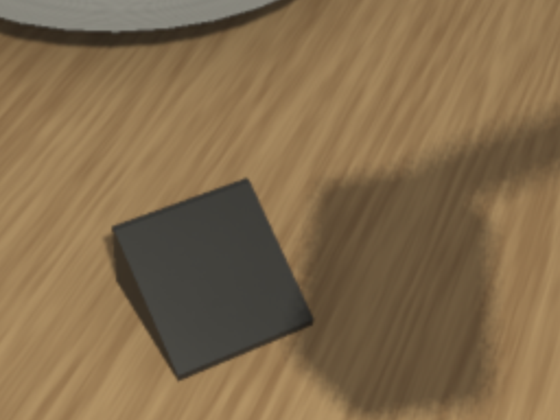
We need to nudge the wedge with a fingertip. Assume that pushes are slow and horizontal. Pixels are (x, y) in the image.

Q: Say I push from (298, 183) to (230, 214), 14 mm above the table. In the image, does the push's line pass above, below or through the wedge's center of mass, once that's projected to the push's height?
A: Above it

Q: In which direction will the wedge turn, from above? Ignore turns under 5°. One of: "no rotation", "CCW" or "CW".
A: CCW
